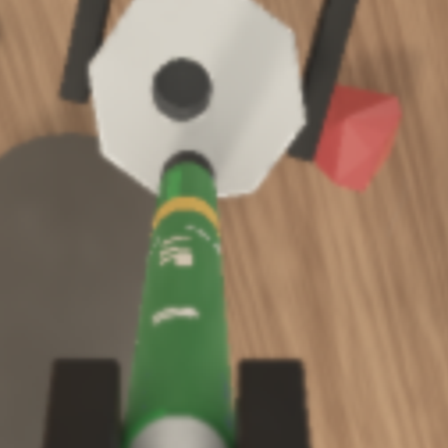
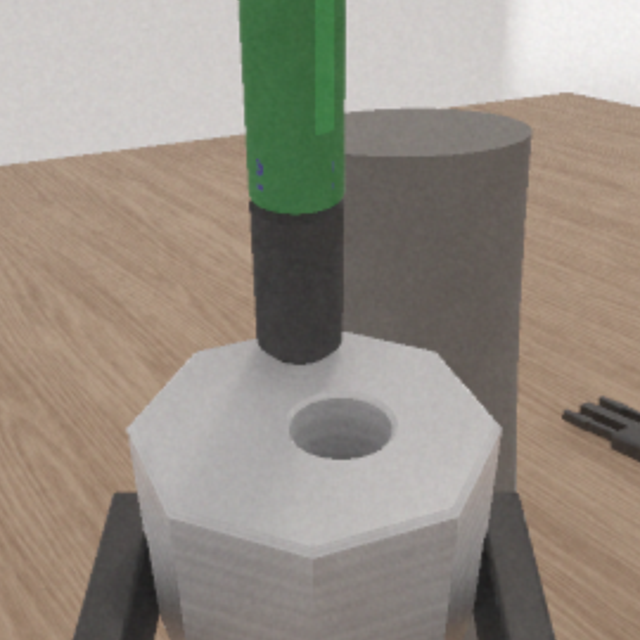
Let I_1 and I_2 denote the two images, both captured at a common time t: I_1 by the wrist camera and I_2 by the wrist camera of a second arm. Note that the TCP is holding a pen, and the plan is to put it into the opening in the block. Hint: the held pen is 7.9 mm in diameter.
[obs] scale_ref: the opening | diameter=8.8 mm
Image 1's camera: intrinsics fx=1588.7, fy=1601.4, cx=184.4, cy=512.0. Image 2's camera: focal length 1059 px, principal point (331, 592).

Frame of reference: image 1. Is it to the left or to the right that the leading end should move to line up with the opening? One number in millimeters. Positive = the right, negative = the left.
-0.8
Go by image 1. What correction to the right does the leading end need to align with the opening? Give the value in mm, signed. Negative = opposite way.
-0.8
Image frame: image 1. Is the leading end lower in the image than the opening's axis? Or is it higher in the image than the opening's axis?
lower
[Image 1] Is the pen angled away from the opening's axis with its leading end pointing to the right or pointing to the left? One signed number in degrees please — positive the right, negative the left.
0
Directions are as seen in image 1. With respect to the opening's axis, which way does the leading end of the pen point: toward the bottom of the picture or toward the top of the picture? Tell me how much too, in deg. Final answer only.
0°
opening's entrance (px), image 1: (182, 90)
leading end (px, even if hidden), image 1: (187, 177)
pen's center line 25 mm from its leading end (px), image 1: (186, 204)
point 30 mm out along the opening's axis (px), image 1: (180, 112)
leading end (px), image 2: (299, 346)
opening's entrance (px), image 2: (340, 424)
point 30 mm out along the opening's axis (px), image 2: (344, 47)
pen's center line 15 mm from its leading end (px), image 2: (296, 189)
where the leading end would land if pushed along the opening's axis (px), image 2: (299, 348)
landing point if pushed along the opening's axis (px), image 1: (187, 177)
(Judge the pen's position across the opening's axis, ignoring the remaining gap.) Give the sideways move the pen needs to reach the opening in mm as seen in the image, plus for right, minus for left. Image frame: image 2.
+3.6 mm
